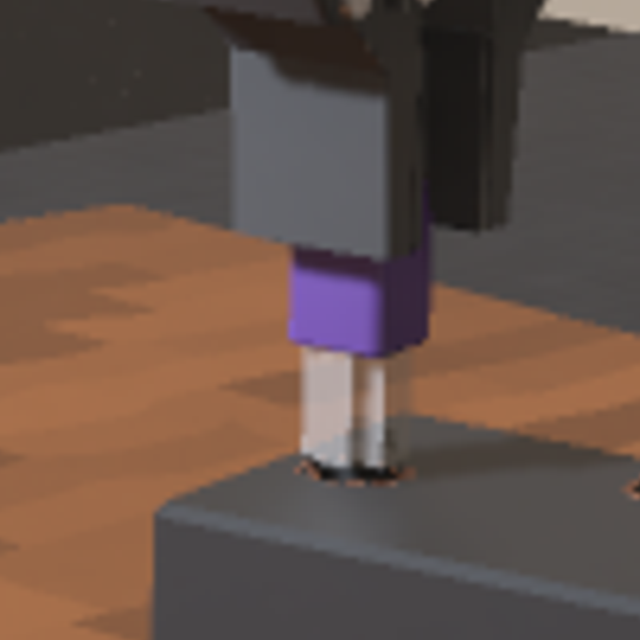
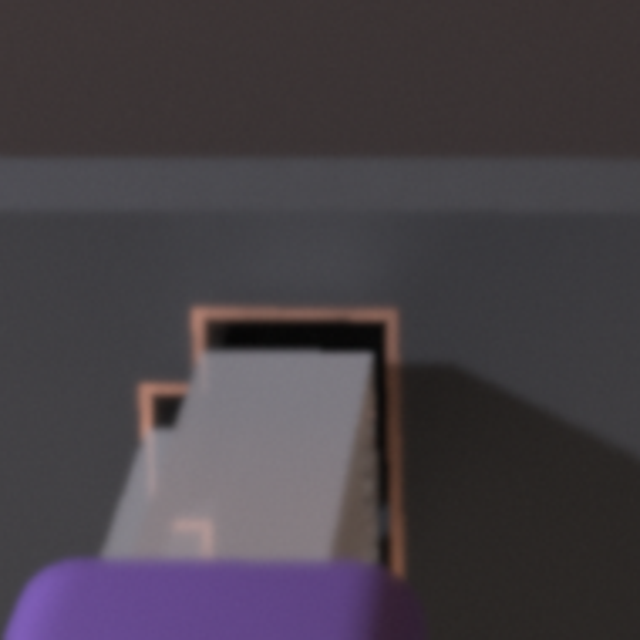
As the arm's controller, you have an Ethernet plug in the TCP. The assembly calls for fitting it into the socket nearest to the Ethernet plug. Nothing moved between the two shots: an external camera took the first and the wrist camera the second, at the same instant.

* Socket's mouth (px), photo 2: (299, 457)
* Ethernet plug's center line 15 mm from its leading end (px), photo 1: (359, 341)
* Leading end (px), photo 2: (291, 483)
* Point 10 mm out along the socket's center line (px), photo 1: (358, 394)
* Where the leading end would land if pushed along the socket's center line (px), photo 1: (355, 471)
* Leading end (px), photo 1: (355, 457)

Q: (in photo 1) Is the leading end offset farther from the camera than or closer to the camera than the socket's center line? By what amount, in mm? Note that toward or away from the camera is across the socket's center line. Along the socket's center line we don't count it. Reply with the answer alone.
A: 0.1 mm closer
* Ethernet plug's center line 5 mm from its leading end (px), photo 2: (273, 559)

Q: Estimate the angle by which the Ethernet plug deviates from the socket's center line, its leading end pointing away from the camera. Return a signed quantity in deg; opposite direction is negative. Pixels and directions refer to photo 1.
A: 0
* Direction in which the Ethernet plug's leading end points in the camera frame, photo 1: [-0.08, 0.96, 0.27]
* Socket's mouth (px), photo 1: (355, 471)

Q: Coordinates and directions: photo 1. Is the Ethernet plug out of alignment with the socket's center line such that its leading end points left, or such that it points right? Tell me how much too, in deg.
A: 0 degrees
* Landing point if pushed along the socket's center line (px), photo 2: (297, 457)
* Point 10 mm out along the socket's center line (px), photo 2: (264, 611)
